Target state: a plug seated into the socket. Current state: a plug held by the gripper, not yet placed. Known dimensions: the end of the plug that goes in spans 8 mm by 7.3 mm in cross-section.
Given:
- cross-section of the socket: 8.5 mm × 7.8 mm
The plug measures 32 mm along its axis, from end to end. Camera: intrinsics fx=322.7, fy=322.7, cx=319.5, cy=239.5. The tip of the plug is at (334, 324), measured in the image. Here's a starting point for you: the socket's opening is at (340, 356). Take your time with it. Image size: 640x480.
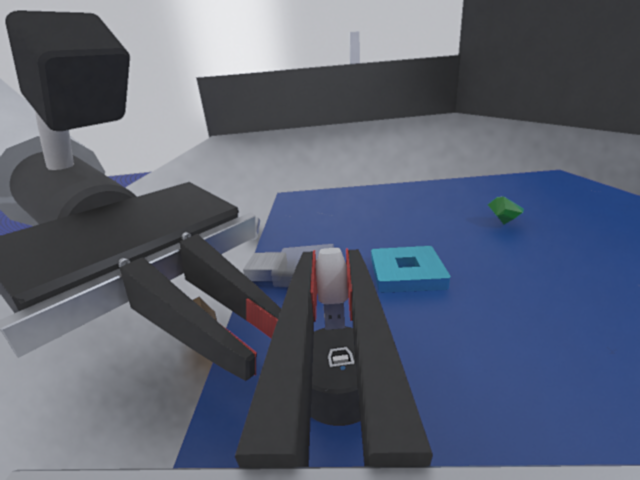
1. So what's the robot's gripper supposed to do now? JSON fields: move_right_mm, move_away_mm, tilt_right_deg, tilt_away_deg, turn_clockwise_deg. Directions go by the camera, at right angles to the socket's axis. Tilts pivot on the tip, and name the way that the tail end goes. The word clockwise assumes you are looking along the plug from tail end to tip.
{"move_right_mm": 1.4, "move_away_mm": 1.1, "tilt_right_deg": -1, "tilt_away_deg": -9, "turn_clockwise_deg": -3}
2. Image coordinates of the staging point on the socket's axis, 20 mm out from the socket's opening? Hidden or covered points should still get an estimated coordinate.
(337, 320)
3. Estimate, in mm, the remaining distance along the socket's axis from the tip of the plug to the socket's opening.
18.6 mm
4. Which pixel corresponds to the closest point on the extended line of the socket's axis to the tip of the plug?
(337, 322)
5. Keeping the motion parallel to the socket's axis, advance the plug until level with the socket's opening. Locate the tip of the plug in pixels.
(337, 358)
